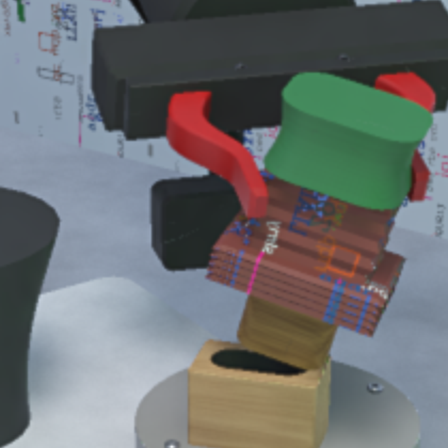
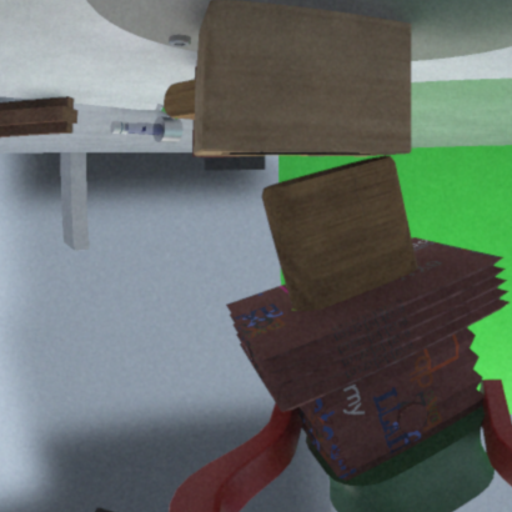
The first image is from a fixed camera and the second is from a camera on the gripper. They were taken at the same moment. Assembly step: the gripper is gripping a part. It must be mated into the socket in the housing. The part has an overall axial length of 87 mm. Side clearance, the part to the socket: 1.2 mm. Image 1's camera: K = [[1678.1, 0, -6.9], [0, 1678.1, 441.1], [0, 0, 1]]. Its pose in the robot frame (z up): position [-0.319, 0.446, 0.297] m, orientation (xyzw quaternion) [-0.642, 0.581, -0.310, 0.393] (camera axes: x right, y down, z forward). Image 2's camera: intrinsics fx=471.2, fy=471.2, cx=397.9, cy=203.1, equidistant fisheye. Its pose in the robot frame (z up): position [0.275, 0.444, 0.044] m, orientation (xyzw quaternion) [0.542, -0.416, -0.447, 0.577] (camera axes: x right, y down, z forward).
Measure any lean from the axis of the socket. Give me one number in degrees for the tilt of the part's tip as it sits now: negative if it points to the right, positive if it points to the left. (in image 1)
+13.7°
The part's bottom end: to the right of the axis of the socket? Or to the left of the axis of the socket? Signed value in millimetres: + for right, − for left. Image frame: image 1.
6.4
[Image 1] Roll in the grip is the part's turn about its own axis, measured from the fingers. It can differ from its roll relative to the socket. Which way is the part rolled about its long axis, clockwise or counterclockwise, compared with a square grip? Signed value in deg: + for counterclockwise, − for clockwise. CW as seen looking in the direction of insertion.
-31.9
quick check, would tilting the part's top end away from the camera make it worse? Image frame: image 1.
no
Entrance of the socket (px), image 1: (259, 362)
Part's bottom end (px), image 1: (279, 350)
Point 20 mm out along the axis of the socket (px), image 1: (261, 307)
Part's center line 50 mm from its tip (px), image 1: (322, 216)
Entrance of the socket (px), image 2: (298, 153)
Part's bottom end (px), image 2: (328, 171)
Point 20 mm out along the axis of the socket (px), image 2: (298, 247)
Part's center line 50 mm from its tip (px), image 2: (380, 375)
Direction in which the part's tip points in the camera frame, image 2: [-0.21, -0.96, -0.19]
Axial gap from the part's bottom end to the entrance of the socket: 3.7 mm
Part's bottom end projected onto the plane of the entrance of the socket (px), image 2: (328, 153)
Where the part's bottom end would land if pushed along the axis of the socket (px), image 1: (279, 360)
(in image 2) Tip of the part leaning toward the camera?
Yes
